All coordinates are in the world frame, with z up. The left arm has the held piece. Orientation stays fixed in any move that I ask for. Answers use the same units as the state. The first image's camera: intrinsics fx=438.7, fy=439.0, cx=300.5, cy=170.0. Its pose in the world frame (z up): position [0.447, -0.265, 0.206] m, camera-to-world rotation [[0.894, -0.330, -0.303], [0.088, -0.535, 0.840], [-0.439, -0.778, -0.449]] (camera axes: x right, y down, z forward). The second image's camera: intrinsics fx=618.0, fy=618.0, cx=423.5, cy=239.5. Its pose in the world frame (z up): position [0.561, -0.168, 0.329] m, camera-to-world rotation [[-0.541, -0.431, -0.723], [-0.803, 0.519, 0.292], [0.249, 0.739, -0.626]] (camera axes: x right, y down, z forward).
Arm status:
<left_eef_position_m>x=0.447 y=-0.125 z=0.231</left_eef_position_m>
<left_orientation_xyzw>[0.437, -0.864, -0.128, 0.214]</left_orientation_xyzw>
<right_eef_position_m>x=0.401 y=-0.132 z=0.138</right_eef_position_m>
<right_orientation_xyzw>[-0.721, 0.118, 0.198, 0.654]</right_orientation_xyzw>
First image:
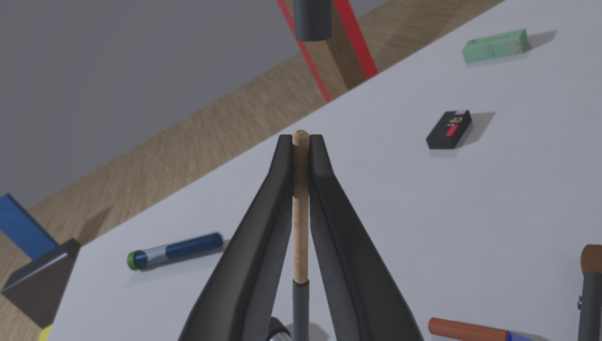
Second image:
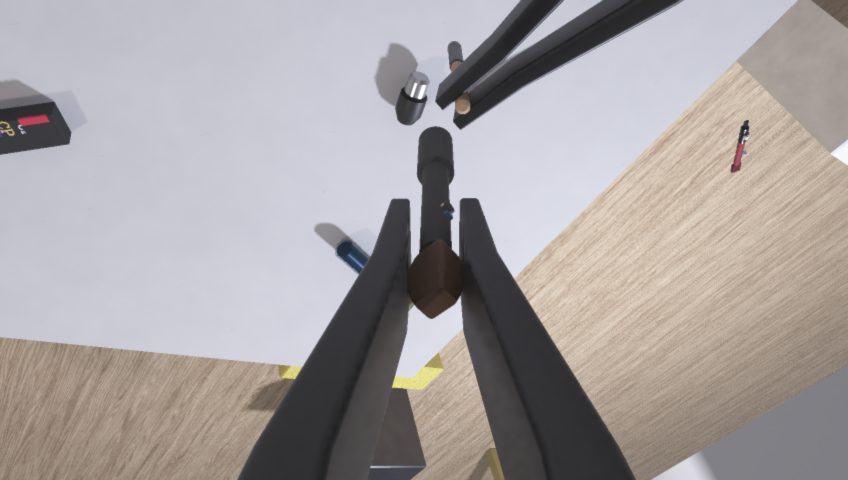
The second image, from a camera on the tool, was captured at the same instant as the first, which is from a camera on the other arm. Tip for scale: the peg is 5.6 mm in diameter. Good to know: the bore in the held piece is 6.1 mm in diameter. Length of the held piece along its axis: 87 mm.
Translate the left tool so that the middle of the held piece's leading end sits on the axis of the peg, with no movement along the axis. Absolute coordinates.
x=0.444 y=-0.135 z=0.232
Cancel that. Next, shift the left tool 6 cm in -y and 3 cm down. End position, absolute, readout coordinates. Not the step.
x=0.447 y=-0.185 z=0.201
